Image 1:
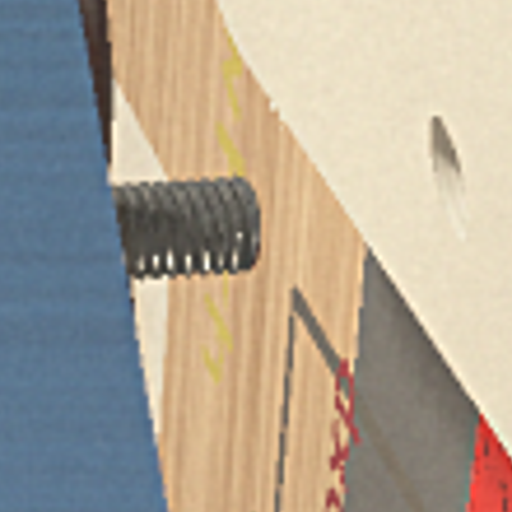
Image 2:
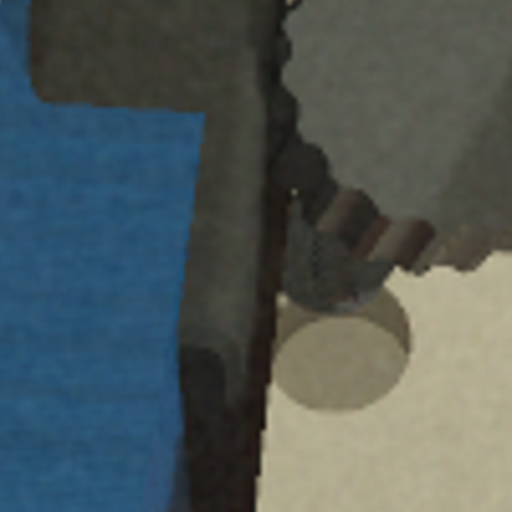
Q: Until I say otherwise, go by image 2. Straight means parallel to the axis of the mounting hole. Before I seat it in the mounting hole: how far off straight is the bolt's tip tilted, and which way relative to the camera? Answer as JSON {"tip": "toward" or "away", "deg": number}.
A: {"tip": "away", "deg": 2}
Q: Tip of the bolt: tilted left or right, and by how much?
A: Left by 14°
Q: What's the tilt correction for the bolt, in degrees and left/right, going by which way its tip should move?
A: 14° right
